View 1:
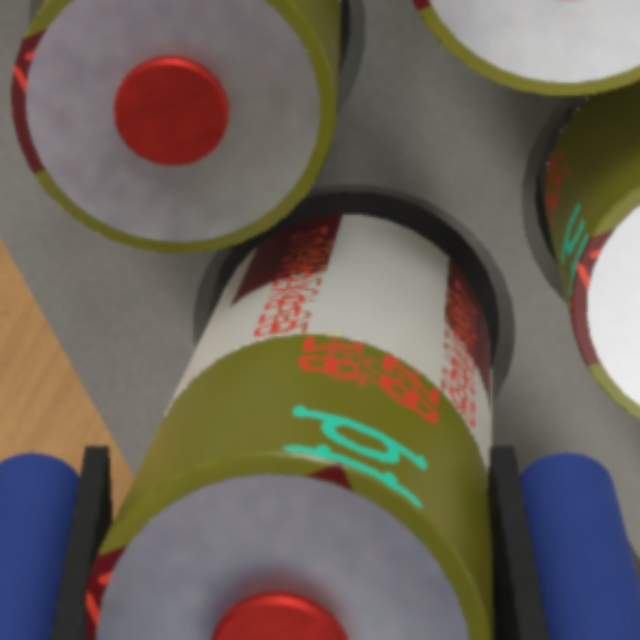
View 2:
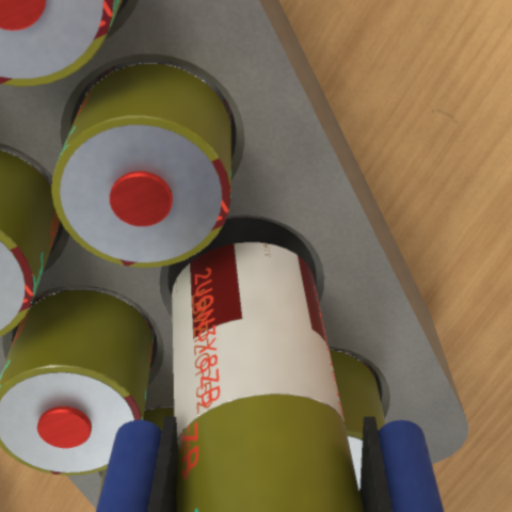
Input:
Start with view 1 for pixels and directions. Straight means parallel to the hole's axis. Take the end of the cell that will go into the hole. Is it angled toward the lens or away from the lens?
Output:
Away from the lens

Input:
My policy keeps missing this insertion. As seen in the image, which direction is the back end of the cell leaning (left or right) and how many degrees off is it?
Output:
Left, 4 degrees

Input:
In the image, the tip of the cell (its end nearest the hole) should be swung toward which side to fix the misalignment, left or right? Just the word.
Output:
left
